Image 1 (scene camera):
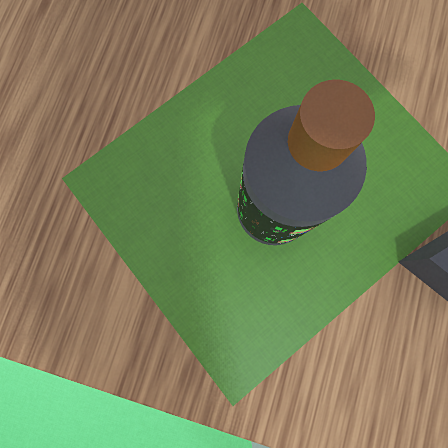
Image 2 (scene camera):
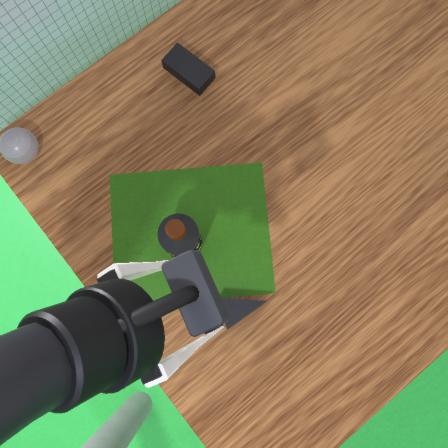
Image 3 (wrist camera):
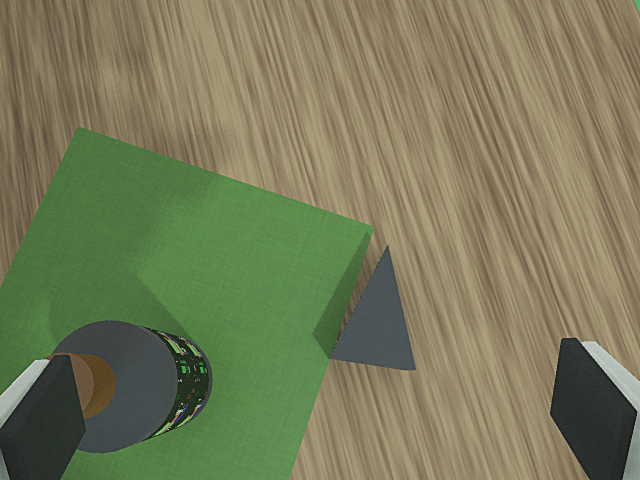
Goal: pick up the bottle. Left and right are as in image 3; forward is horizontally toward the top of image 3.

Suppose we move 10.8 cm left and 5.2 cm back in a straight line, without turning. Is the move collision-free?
Yes
